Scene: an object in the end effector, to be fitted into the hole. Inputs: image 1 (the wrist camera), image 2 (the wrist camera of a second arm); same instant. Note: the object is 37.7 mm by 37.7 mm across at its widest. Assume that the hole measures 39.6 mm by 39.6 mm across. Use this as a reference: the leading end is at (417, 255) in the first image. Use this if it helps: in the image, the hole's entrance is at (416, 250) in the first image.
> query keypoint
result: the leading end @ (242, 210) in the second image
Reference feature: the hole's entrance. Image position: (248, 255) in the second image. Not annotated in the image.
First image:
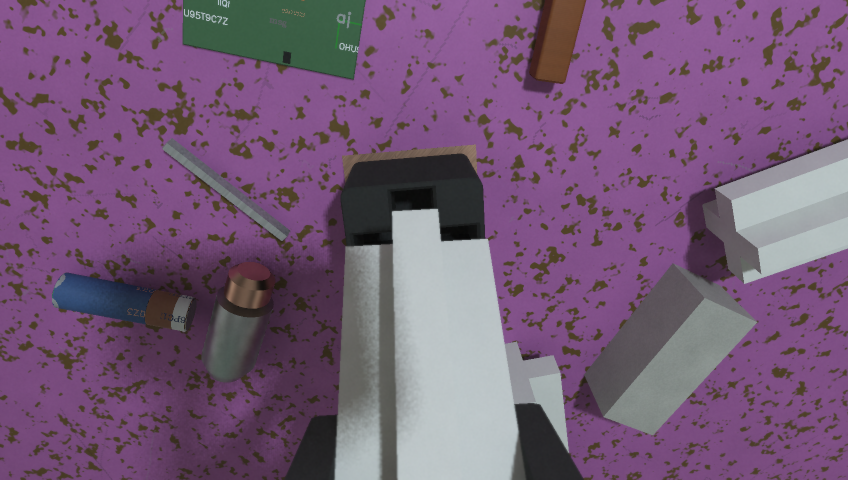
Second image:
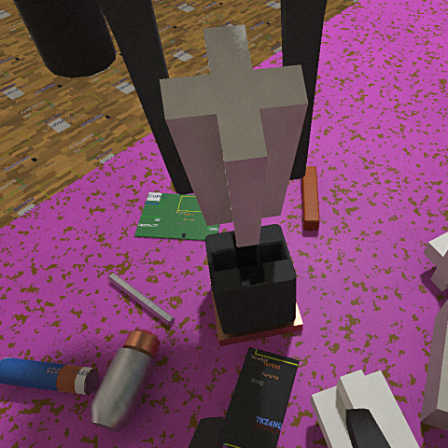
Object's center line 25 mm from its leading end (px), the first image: (422, 338)
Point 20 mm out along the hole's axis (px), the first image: (418, 275)
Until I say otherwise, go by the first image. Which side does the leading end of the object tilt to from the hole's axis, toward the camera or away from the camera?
Toward
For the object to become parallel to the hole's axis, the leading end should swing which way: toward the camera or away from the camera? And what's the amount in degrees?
Away, 32°
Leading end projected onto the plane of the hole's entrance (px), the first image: (415, 225)
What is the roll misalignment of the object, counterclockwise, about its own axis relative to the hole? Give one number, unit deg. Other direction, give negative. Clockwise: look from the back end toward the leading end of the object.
-2
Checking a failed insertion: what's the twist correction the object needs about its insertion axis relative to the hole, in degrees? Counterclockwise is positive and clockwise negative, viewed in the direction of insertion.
2°
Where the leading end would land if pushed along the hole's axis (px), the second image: (246, 245)
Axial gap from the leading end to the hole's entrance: 25.3 mm
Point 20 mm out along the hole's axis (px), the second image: (245, 228)
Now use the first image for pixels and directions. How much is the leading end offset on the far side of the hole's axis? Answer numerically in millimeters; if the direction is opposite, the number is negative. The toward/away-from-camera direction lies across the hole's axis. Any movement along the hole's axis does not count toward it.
-8.3
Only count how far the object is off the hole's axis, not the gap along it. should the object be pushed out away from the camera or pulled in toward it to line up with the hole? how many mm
pushed out away from the camera, 8.3 mm
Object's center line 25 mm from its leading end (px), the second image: (241, 192)
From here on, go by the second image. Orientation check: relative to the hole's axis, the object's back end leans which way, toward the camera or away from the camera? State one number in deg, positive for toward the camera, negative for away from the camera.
32
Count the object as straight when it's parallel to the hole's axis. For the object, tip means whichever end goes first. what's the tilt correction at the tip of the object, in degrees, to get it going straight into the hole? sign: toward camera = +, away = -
+32°
